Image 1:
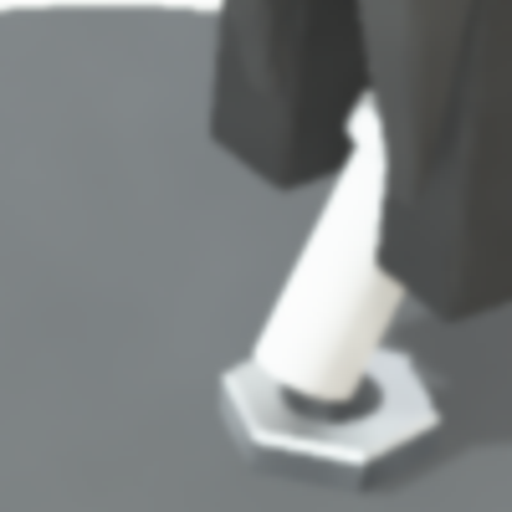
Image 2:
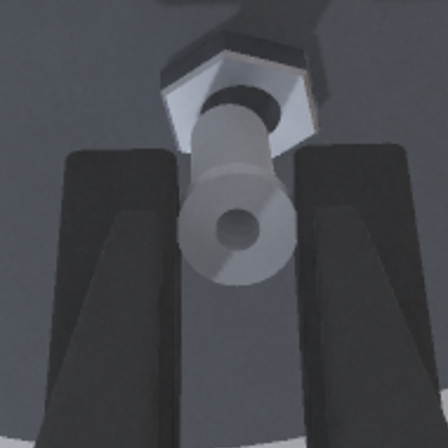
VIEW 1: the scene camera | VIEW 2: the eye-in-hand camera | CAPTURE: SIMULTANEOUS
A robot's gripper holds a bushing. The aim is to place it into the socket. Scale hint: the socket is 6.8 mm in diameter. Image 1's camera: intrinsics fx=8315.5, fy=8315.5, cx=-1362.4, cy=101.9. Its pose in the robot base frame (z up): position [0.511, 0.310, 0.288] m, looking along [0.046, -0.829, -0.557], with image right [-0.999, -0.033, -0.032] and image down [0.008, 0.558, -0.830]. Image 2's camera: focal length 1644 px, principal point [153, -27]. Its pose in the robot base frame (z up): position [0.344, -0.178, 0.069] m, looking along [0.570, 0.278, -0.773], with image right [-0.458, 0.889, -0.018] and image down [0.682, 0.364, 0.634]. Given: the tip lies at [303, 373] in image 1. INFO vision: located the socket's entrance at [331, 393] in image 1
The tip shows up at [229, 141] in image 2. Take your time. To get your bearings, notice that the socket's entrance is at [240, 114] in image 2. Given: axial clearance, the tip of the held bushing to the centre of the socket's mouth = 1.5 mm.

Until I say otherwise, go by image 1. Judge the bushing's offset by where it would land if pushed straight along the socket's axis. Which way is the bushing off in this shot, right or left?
It's off to the left.

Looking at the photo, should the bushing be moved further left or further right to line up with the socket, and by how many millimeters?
Further right, 1.8 mm

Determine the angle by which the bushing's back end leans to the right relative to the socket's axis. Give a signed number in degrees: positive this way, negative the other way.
+19

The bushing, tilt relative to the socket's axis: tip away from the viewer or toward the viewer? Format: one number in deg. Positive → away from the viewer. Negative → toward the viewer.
-16

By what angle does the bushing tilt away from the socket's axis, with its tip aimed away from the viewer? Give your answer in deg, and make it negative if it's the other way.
-16
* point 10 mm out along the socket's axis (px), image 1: [343, 266]
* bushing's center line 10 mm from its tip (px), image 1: [370, 240]
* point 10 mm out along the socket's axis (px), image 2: [243, 203]
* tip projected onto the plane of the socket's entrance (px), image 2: [229, 128]
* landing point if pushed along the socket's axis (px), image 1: [301, 392]

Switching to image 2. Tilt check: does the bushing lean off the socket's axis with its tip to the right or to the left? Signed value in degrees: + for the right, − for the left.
-1

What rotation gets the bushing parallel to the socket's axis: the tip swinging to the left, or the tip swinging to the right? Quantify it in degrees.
right, 1°
